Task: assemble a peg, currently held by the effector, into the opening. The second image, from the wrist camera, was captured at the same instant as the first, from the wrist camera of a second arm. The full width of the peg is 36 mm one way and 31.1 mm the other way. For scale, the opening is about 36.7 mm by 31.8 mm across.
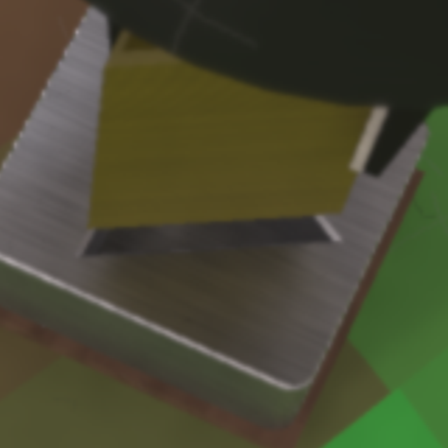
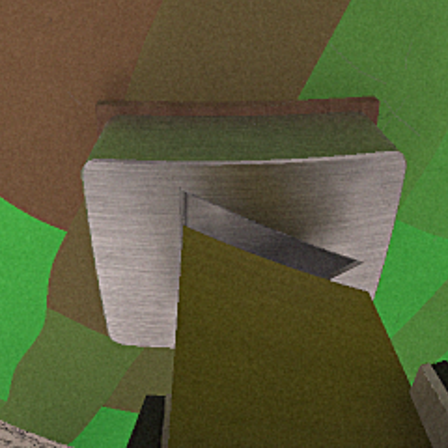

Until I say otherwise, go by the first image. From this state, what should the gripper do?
It's lined up and straight, so guide it straight in.
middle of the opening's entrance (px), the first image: (201, 179)
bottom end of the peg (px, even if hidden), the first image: (206, 158)
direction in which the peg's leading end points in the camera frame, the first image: [0.03, 0.31, 0.95]
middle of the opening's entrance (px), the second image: (244, 273)
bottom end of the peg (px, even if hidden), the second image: (248, 299)
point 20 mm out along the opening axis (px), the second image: (255, 359)
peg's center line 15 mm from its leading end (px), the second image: (256, 368)
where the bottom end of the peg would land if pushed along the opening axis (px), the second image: (245, 273)
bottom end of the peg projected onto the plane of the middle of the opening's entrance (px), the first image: (201, 179)
